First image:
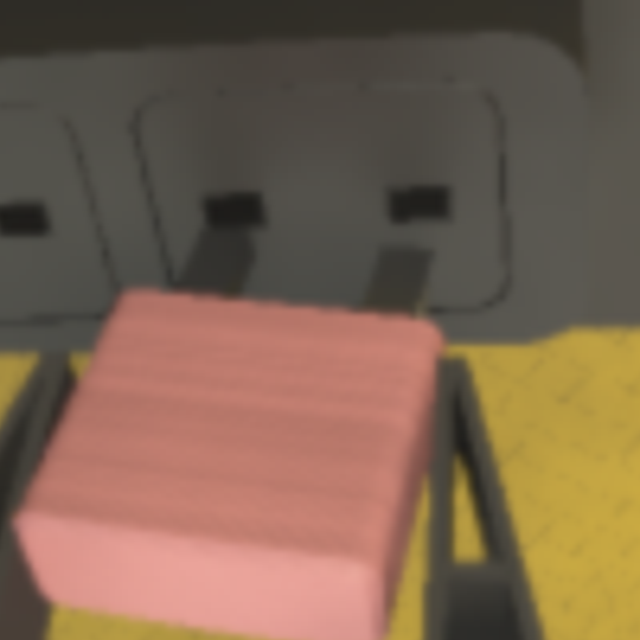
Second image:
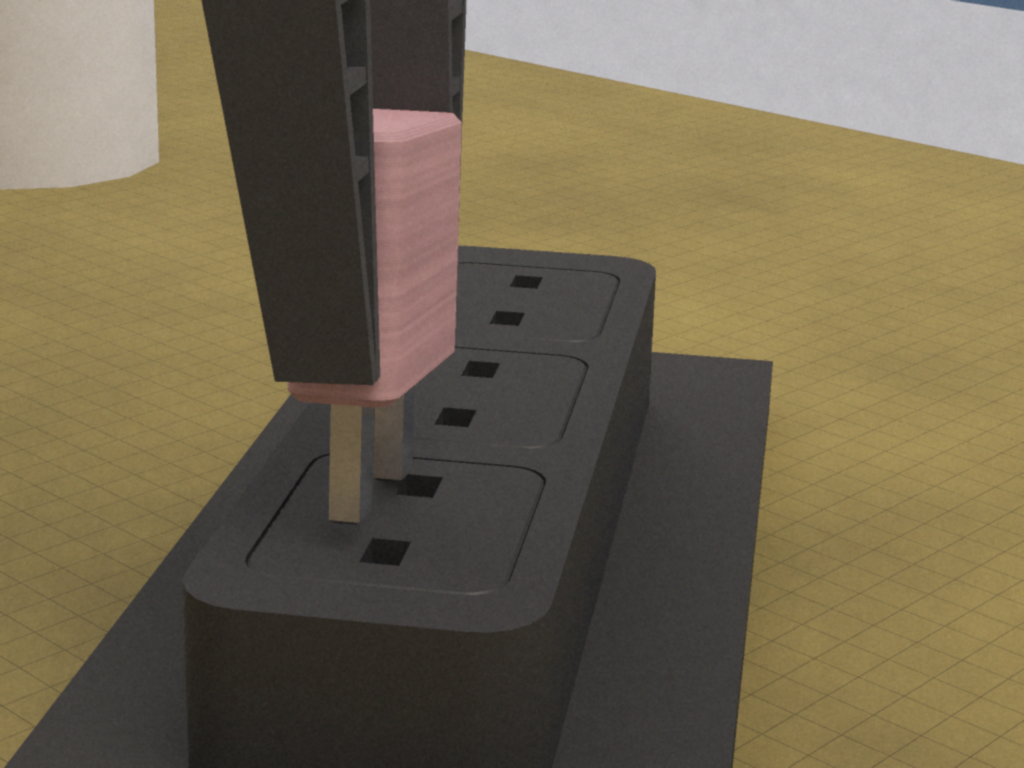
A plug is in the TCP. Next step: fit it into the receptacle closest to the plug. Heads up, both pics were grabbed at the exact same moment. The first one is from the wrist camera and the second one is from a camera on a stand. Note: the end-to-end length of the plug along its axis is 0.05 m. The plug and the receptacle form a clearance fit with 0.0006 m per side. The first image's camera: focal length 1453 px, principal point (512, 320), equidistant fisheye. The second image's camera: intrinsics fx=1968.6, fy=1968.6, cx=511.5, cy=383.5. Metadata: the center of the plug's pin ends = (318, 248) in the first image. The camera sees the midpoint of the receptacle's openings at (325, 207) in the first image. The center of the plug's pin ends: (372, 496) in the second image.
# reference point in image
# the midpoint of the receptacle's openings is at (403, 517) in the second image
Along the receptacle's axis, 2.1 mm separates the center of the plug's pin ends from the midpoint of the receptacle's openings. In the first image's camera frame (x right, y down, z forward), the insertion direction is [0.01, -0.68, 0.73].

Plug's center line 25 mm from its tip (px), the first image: (262, 402)
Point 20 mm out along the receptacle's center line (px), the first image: (306, 324)
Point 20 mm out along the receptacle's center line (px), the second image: (404, 376)
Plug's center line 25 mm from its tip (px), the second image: (376, 312)
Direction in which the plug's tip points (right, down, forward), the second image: [-0.04, 0.98, 0.21]
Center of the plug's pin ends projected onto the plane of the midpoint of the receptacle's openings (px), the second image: (372, 511)
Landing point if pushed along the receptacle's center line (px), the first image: (320, 237)
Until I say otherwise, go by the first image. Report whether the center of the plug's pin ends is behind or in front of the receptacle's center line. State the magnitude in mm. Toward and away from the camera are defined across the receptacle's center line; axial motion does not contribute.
5 mm behind
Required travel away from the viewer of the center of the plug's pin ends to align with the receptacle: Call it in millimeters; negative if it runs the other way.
-5
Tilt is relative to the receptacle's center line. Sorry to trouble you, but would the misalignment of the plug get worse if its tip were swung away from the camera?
No
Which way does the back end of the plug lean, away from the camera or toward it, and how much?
Away from the camera, 3 degrees.
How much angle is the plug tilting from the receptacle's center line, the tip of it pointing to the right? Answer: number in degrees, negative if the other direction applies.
8
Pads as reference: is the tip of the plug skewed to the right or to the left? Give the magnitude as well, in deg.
8 degrees right
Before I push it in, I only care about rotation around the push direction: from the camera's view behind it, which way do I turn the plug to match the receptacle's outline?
Counterclockwise
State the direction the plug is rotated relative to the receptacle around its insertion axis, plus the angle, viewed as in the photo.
clockwise, 2°
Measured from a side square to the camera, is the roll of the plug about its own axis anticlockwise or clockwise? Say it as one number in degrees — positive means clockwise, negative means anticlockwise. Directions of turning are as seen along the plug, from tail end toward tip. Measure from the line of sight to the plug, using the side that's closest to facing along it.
-20
